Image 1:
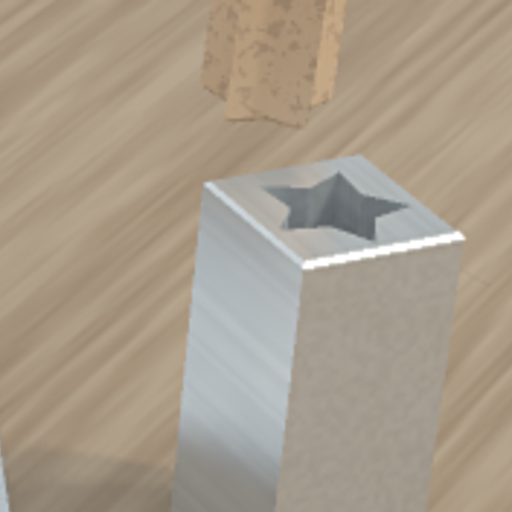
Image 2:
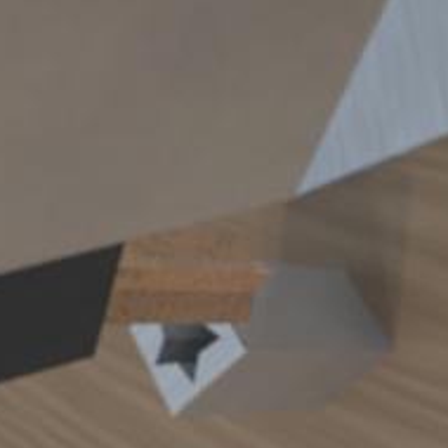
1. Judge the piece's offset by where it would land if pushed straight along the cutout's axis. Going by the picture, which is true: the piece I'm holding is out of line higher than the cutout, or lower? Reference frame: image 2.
higher
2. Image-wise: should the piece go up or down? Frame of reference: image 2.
Down
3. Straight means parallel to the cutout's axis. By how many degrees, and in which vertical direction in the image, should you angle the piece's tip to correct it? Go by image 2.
2° down
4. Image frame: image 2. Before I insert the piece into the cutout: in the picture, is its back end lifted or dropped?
Dropped
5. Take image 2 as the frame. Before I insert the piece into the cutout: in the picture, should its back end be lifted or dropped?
Lifted
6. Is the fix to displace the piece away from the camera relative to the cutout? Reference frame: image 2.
Yes
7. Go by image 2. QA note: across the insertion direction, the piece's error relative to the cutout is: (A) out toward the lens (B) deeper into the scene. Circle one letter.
A
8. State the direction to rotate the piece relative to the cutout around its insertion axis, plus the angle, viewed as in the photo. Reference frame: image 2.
clockwise, 5°
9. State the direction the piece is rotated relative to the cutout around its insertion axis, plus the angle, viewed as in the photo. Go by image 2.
counterclockwise, 5°
